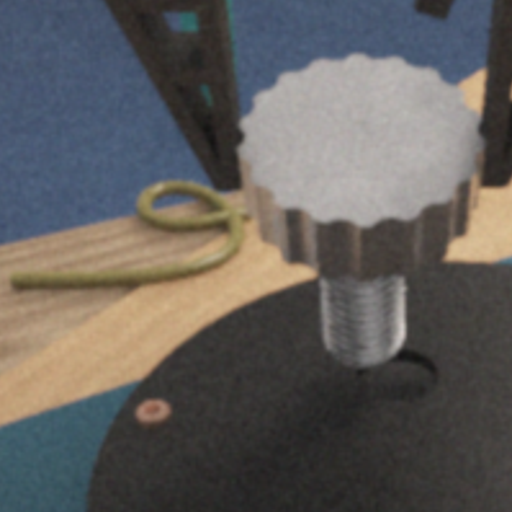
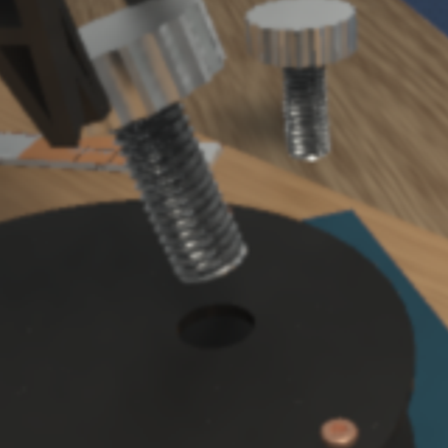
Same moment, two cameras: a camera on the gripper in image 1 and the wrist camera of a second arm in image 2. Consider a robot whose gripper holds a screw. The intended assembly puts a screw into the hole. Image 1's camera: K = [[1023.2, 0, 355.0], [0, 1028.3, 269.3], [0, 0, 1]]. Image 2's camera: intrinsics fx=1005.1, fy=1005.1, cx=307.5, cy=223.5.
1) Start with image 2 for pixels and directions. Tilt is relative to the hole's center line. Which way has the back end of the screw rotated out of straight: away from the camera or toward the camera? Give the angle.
Away from the camera, 6°

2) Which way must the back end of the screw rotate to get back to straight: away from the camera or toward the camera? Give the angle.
Toward the camera, 6°

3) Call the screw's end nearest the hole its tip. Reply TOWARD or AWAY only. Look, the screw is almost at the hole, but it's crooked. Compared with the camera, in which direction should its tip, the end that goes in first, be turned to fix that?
AWAY

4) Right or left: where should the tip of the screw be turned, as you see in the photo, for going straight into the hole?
left

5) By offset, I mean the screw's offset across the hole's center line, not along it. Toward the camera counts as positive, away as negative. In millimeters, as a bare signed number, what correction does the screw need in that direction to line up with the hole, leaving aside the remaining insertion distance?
6.9

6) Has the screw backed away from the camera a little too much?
Yes
